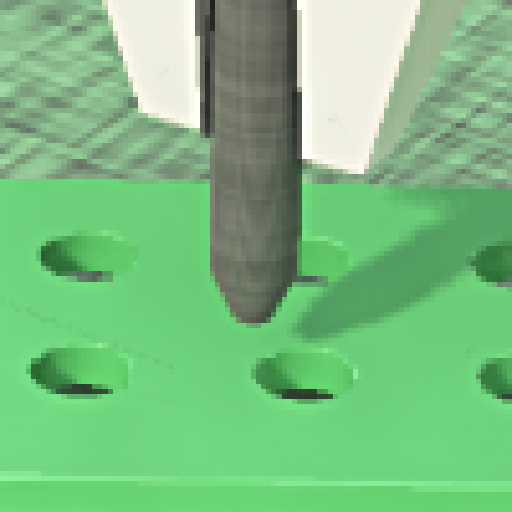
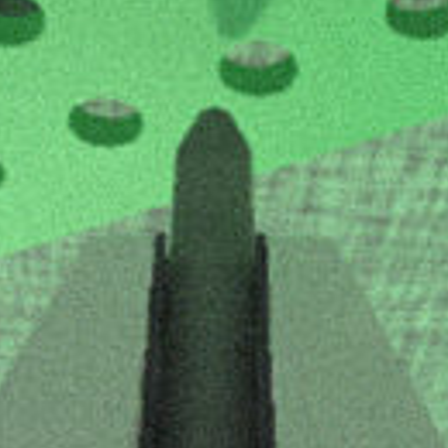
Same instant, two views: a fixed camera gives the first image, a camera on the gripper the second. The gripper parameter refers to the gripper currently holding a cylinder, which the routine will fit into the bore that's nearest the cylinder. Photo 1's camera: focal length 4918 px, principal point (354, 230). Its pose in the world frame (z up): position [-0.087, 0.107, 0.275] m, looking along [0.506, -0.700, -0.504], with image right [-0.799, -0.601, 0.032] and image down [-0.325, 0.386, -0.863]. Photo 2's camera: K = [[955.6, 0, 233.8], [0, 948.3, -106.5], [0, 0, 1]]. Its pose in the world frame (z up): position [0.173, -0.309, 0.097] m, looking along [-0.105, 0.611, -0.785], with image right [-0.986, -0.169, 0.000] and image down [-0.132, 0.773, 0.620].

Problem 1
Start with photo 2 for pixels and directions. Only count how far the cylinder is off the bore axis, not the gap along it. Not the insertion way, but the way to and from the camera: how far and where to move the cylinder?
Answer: 1.5 mm closer to the camera

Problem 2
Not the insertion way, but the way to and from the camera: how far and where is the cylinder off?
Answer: 1.5 mm too far from the camera

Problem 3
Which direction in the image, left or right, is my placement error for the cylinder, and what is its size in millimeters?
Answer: Left, 5.2 mm

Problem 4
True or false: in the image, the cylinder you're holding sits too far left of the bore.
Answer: True

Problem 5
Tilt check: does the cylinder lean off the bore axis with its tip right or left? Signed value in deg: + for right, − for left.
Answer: 0

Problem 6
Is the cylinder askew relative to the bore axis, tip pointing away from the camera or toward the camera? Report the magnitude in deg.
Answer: 0°

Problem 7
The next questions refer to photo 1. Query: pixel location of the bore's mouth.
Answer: (305, 373)

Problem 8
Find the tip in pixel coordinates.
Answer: (252, 313)

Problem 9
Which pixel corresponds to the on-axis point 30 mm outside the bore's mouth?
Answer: (314, 105)

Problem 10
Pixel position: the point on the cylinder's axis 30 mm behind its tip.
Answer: (260, 41)

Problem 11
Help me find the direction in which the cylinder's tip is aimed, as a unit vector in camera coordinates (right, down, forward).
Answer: [-0.03, 0.87, 0.50]

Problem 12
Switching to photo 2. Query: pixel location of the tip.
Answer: (214, 117)

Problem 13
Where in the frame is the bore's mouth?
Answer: (258, 70)

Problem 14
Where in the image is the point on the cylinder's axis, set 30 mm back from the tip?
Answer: (209, 375)

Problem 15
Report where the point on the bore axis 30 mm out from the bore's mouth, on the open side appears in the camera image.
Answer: (264, 305)

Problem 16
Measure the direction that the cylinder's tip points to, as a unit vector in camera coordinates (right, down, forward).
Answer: [0.00, -0.62, 0.79]

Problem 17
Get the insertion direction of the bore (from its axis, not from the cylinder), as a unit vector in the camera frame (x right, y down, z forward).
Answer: [0.00, -0.62, 0.78]

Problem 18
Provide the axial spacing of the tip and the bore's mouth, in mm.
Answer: 6.1 mm

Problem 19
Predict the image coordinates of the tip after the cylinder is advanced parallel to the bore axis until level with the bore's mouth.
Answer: (215, 78)

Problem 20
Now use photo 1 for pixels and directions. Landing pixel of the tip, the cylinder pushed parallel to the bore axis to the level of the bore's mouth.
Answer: (251, 366)
